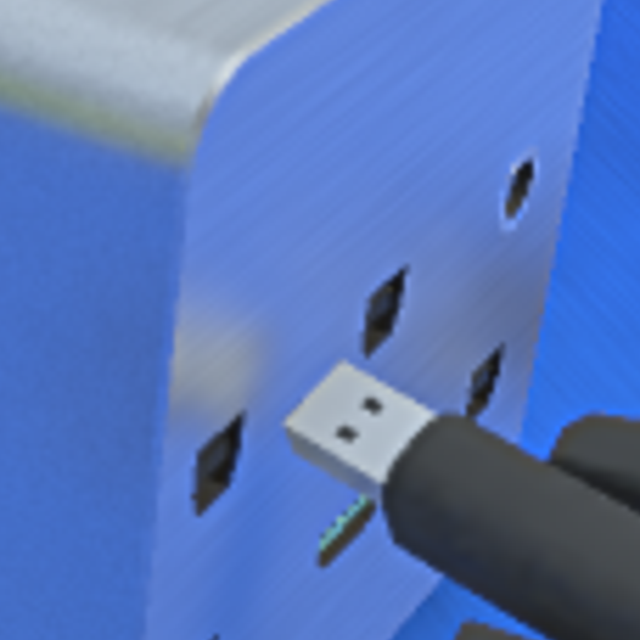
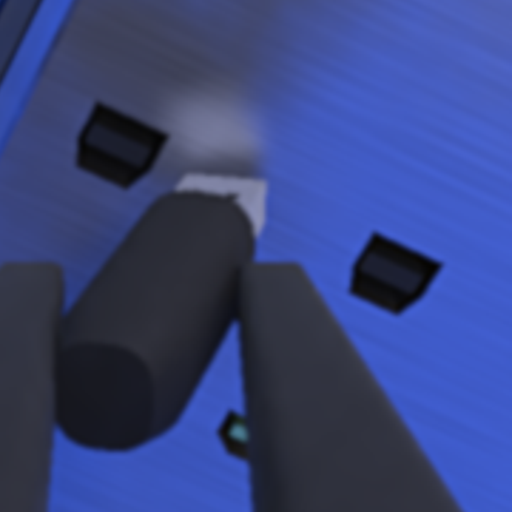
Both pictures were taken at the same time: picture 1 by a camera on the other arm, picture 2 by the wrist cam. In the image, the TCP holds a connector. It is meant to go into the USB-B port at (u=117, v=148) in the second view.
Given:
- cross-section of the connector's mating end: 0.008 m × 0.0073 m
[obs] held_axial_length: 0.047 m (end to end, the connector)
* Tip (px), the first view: x=318, y=414
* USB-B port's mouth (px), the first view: x=217, y=467
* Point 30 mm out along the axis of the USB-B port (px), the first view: x=543, y=600
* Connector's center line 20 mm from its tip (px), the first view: x=498, y=521
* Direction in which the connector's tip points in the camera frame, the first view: [-0.69, -0.42, 0.59]
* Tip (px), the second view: x=225, y=211
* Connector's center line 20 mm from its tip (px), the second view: x=179, y=280
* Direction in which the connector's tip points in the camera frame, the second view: [0.28, -0.34, 0.90]
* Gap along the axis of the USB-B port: 3.2 mm
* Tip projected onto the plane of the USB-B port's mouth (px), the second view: x=225, y=197
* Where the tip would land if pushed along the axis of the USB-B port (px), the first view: x=285, y=402
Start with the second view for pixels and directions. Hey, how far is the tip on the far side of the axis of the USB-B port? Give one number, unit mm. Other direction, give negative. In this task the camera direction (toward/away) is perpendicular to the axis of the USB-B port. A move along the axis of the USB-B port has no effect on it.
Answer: +4.9
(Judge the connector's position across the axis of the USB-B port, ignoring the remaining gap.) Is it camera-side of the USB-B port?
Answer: No.
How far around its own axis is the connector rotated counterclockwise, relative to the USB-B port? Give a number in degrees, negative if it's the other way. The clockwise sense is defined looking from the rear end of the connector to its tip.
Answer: +27
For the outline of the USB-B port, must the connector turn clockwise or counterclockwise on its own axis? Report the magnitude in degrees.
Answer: 27 degrees clockwise
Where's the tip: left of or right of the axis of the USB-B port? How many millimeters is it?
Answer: 11.3 mm right
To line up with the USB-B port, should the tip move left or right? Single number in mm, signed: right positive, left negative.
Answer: -11.3
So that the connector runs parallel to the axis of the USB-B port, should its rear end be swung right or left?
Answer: Right
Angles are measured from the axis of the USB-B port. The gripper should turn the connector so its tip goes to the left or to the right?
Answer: So the tip goes to the left.
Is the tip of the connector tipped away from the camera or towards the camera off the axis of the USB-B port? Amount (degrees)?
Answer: 6 degrees away
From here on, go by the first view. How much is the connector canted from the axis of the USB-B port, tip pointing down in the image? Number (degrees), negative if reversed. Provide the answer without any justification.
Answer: -8
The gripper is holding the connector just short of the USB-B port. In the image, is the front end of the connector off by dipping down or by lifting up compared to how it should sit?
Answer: up
